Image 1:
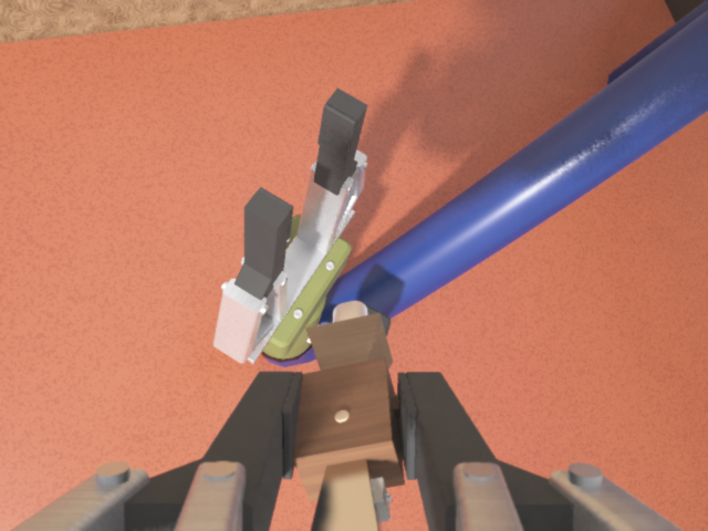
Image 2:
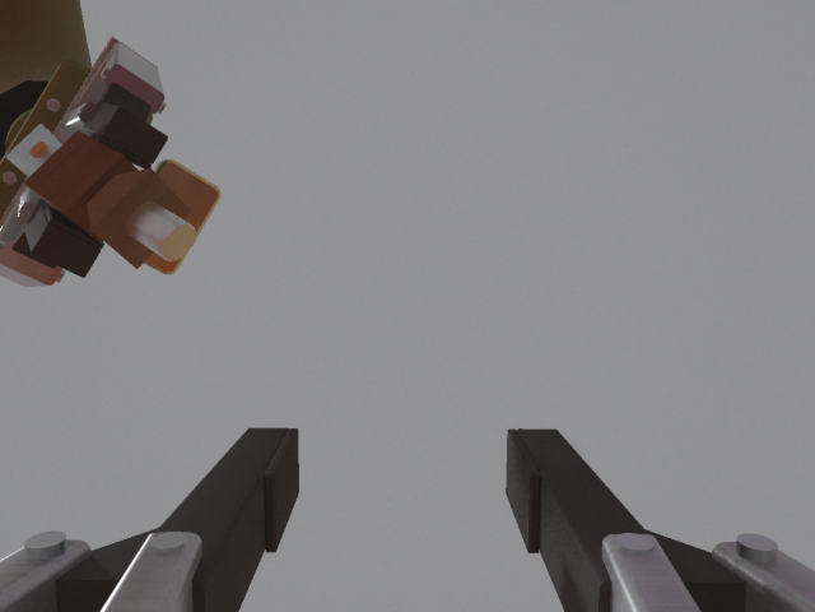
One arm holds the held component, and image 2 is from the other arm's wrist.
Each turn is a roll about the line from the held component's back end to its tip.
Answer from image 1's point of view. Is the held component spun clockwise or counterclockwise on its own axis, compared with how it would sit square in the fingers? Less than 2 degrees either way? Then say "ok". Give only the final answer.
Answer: counterclockwise
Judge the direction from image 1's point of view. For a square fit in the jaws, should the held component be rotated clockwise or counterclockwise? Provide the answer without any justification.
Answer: clockwise
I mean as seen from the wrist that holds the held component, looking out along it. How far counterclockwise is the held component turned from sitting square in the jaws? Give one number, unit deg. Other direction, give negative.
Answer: +14
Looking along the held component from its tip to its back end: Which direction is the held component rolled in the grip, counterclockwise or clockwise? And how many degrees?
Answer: 14 degrees clockwise
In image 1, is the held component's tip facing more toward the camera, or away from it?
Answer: away
